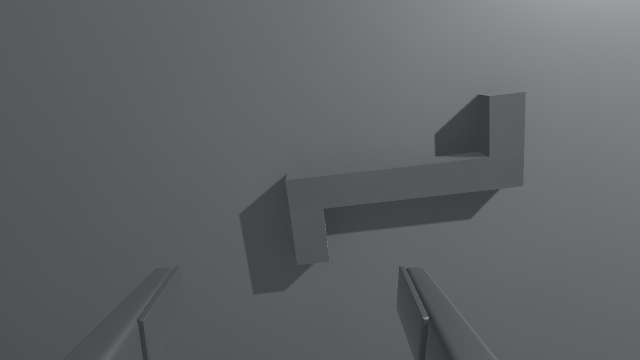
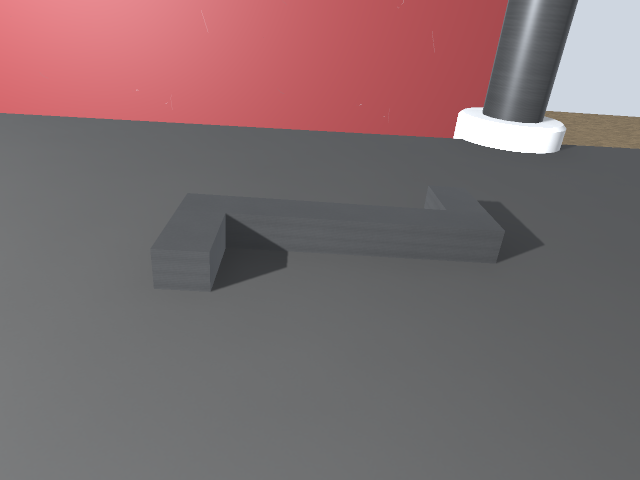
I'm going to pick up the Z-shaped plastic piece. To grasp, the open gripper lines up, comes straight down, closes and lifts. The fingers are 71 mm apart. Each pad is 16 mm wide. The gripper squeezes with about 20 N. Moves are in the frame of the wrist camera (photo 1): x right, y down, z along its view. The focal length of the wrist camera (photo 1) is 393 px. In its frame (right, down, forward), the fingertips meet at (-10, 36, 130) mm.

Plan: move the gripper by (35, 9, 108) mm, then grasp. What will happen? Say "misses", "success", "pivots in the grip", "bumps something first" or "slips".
bumps something first

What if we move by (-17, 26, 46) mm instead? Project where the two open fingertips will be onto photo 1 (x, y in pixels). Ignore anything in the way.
(181, 317) and (340, 317)

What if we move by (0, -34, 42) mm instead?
(216, 184) and (378, 184)

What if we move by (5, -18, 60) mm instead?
(236, 216) and (383, 216)
